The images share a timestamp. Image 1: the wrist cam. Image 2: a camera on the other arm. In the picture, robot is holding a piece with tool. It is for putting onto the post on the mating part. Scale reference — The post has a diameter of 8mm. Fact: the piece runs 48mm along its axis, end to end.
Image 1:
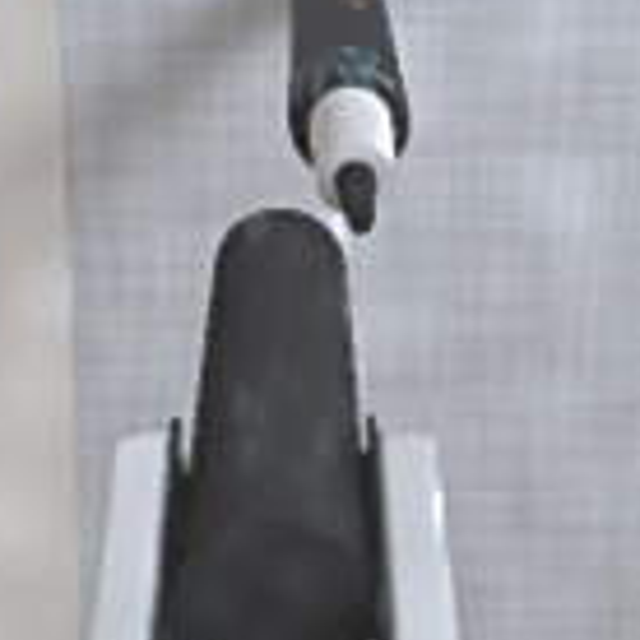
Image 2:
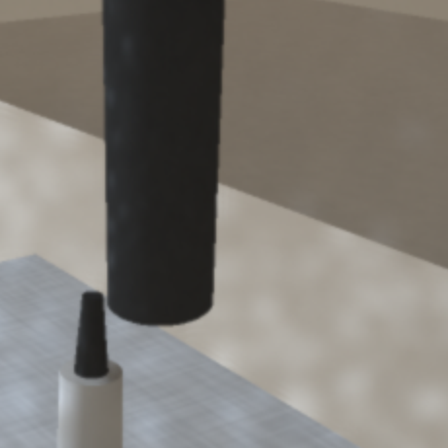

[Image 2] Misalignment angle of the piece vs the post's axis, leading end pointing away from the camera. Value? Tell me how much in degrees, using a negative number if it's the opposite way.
1.7
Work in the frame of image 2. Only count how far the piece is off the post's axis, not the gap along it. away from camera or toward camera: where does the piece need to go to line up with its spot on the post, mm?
away from camera, 3.0 mm
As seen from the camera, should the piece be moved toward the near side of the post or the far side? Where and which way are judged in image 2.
far
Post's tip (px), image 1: (360, 222)
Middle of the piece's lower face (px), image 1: (280, 269)
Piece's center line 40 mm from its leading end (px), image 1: (274, 534)
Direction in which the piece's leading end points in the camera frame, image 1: [0.02, -0.23, 0.97]
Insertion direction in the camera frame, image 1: [0.02, -0.27, 0.96]
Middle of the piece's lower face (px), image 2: (160, 304)
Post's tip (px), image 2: (92, 295)
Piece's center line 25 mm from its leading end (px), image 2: (162, 65)
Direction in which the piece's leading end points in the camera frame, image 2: [0.04, 0.86, 0.50]
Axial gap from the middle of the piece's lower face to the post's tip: 0.4 mm
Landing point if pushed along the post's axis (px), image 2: (159, 307)
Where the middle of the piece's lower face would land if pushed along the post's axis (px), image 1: (280, 267)
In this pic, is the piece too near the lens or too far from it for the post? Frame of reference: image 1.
Too far
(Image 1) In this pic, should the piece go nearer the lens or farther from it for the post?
Nearer
